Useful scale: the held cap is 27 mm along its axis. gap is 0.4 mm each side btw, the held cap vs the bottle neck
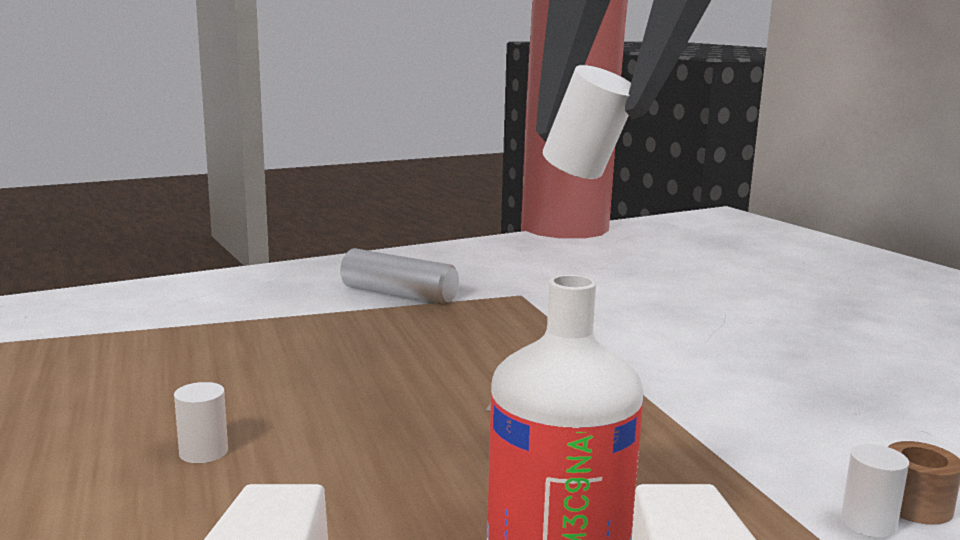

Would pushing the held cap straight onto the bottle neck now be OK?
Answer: No. Swing the held cap's back end 19° left and 12° away from the camera, pivoting on its lower end. Shift the held cap 2.1 mm right and 3.3 mm away from the camera. Then slide it straight on.
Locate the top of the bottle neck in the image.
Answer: [572, 281]
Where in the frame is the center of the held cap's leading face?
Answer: [572, 162]
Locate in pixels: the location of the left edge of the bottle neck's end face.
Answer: [549, 280]
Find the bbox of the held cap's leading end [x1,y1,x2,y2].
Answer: [542, 147, 602, 179]
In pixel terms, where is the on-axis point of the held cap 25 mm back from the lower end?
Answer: [604, 87]
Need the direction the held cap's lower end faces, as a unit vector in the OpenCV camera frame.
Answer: [-0.32, 0.81, 0.49]
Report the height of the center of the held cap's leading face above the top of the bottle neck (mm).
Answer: 38.6 mm
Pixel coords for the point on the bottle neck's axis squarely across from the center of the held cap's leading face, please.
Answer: [579, 161]
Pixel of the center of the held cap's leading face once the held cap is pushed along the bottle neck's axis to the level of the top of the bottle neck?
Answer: [565, 284]
